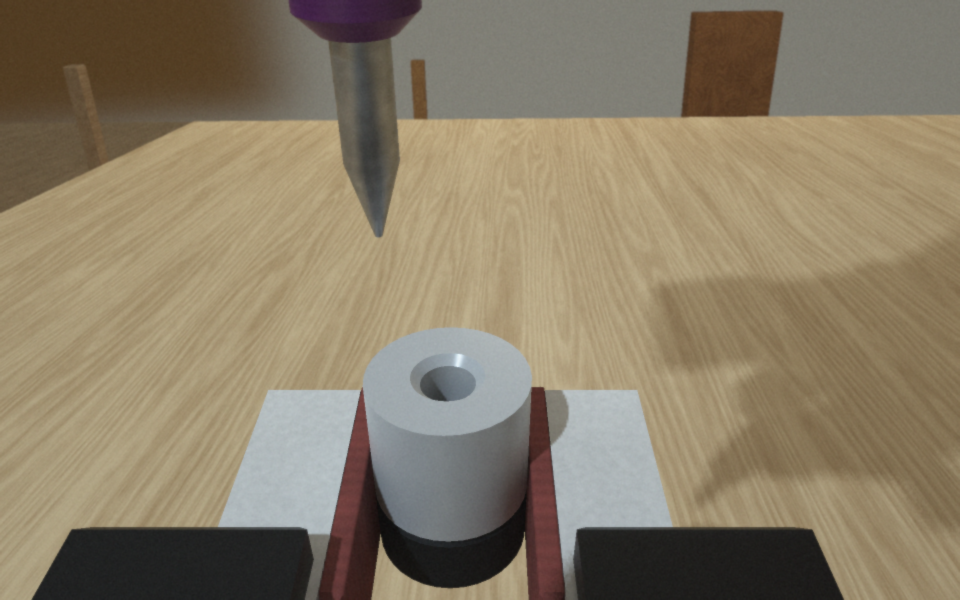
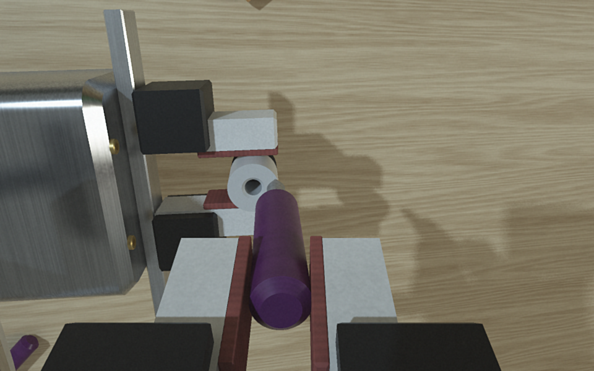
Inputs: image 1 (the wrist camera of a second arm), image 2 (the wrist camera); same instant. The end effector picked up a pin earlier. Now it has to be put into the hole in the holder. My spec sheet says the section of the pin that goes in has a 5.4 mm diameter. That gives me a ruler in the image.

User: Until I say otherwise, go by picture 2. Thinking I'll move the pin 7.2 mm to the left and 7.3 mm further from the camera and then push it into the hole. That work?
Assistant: Yes. It's already straight, so go ahead.
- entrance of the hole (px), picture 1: [447, 376]
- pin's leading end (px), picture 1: [378, 235]
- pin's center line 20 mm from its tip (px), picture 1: [359, 32]
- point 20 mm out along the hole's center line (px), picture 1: [441, 198]
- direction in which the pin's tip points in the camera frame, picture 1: [0.00, 0.83, 0.56]
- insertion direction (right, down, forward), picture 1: [0.00, 0.84, 0.55]
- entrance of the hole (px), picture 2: [253, 188]
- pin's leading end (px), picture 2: [275, 180]
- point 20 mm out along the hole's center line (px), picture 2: [252, 212]
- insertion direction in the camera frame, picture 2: [-0.08, -0.35, 0.93]
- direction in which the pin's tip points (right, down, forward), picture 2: [-0.07, -0.35, 0.94]
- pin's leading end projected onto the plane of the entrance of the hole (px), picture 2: [274, 167]
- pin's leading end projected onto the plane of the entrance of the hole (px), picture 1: [387, 333]
